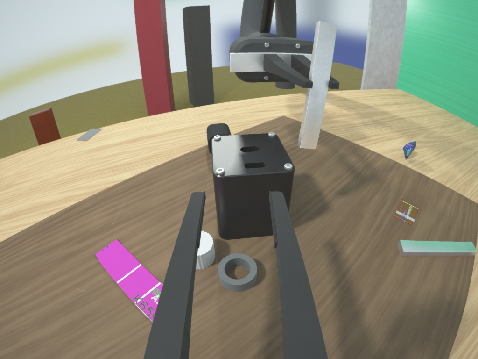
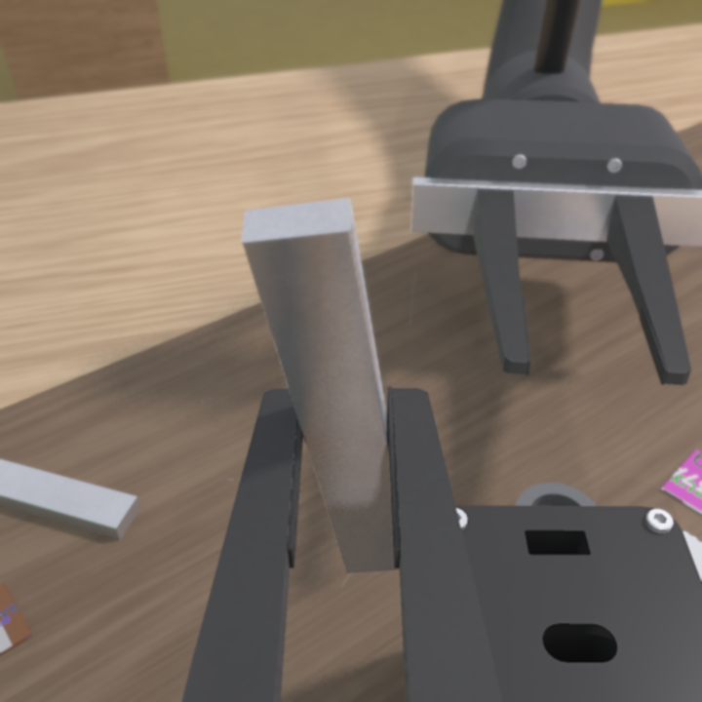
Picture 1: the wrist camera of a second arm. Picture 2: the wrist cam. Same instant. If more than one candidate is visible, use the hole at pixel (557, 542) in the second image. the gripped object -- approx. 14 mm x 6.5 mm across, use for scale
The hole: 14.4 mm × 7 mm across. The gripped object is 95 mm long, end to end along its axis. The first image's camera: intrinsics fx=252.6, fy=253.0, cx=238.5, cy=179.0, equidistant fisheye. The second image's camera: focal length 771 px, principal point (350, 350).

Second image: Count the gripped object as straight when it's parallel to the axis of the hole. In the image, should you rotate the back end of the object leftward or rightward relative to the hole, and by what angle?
Rightward, 5°
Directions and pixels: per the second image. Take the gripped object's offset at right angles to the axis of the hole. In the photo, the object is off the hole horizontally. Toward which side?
The left side
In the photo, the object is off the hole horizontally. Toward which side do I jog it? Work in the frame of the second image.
The right side
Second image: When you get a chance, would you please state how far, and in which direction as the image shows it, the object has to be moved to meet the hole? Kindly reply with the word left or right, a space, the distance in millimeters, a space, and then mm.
right 38.8 mm
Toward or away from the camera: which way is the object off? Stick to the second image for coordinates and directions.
Toward the camera
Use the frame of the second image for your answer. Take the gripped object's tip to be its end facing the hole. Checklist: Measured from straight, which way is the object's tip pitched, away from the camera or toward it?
The tip is pitched 9° away from the camera.
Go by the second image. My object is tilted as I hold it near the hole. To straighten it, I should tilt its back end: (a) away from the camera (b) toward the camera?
a
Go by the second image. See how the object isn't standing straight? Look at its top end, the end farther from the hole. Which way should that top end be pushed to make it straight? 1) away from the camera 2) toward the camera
1
